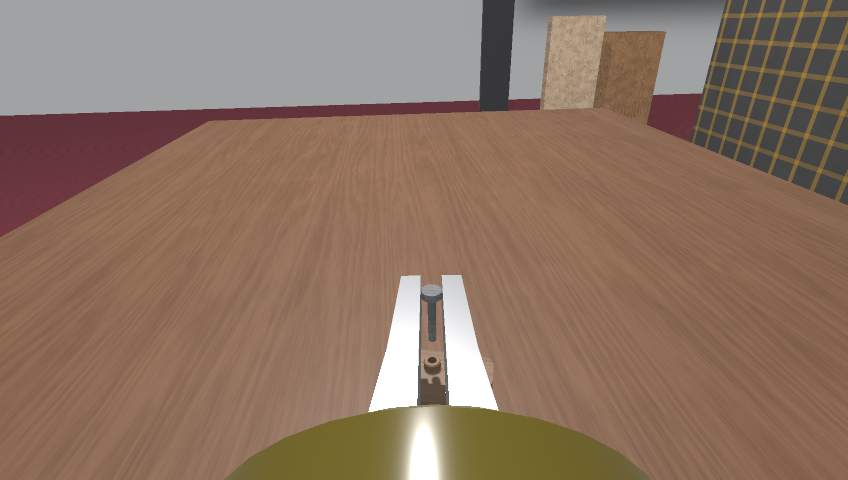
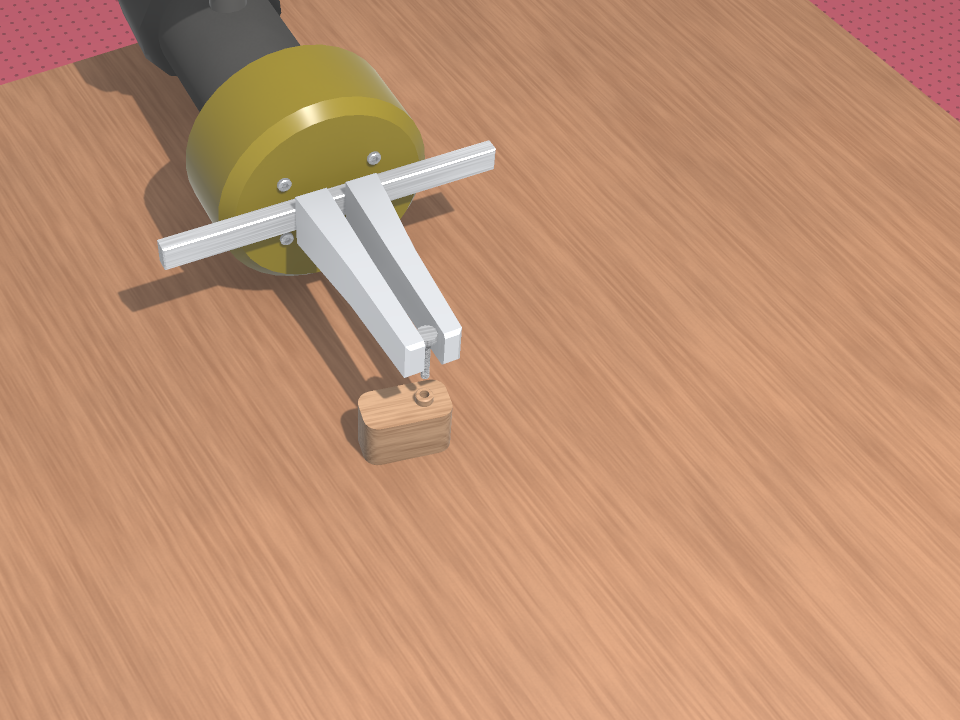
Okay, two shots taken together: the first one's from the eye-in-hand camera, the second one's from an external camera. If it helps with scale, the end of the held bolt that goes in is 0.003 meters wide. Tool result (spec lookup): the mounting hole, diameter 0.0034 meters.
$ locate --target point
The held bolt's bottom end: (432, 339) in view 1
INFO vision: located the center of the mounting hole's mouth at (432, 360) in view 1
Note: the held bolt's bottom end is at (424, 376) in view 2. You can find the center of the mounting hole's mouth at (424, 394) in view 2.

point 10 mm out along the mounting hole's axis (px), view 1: (431, 338)
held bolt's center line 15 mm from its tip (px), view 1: (431, 304)
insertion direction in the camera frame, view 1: [0.02, 0.89, 0.45]
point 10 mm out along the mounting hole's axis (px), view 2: (425, 374)
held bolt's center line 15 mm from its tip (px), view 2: (426, 345)
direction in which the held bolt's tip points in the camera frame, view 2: [-0.05, 0.67, 0.74]
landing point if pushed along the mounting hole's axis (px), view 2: (424, 394)
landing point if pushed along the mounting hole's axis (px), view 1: (432, 360)
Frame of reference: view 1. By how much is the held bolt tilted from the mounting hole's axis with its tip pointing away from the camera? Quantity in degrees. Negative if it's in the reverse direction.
0
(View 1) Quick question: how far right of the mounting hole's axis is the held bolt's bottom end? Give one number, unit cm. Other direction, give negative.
0.02
